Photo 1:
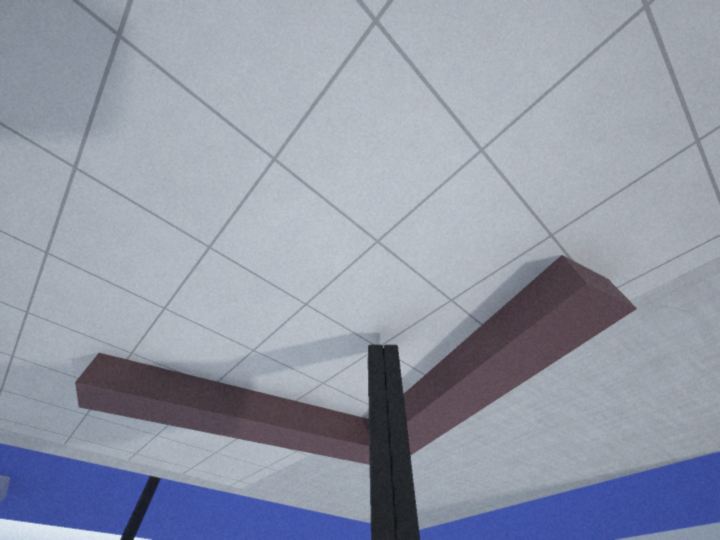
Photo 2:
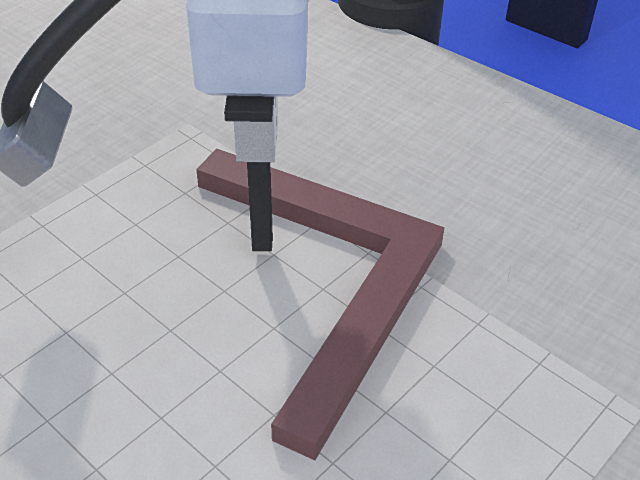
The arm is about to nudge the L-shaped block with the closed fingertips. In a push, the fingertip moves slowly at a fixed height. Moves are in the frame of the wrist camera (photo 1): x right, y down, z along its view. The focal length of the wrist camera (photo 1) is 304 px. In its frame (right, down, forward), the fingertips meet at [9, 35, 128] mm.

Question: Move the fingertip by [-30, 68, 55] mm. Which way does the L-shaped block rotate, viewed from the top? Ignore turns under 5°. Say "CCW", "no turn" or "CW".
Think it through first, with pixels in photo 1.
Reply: The push goes from [382, 352] to [325, 441].
In photo 1, it goes mostly down.
The center of mass is at [348, 403].
The push's line passes through the center of mass.
Pushing down, through the center of mass, slides it with almost no turn.
Answer: no turn

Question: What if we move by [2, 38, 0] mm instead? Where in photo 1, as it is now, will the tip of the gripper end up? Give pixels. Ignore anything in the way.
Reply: [386, 442]

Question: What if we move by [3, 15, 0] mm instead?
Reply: [388, 389]

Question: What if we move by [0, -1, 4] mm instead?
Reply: [381, 346]

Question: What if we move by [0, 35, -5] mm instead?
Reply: [383, 442]
